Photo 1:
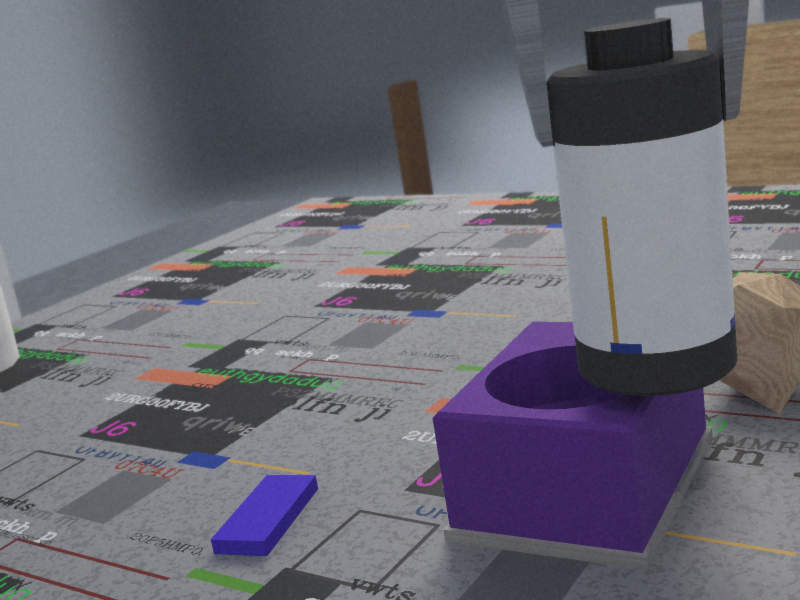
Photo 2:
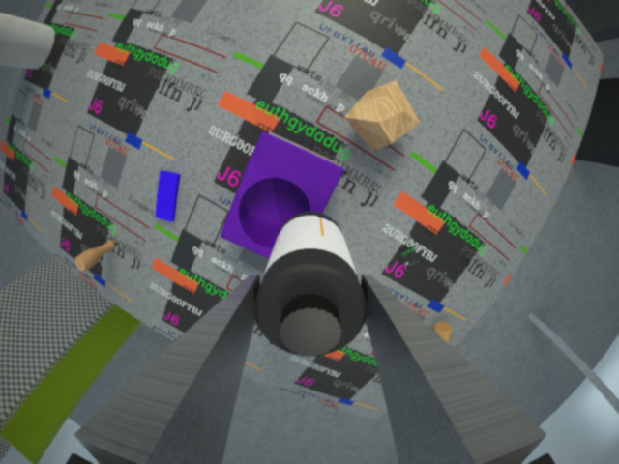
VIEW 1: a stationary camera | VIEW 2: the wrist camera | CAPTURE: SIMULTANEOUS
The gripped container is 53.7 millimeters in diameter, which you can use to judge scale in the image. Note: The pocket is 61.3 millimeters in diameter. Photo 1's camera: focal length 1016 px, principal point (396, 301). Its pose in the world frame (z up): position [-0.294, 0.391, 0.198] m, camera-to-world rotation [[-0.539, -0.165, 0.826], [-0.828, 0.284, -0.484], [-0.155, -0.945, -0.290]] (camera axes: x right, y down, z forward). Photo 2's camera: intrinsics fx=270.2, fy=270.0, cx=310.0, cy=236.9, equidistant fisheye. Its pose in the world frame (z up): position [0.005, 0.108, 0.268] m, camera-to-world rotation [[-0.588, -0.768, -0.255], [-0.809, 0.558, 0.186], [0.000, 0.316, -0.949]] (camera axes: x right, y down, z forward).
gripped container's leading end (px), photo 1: (656, 366)
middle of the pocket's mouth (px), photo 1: (566, 375)
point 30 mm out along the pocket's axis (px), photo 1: (557, 299)
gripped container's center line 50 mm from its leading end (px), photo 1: (644, 228)
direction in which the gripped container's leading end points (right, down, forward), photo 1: [0.15, 0.94, 0.29]
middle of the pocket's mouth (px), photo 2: (274, 214)
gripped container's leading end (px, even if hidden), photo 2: (310, 242)
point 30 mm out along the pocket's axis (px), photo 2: (268, 224)
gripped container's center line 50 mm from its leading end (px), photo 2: (310, 268)
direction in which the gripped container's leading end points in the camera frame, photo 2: [0.00, -0.32, 0.95]
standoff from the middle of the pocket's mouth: 7.9 mm
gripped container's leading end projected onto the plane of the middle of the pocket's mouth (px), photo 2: (310, 239)
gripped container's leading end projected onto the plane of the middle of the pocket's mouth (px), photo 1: (658, 387)

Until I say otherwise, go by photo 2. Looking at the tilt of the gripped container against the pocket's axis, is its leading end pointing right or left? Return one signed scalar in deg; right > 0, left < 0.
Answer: 0

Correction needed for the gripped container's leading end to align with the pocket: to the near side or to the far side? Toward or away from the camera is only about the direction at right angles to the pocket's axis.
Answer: near side

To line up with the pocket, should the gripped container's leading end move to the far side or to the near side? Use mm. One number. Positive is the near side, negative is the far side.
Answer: 14.6
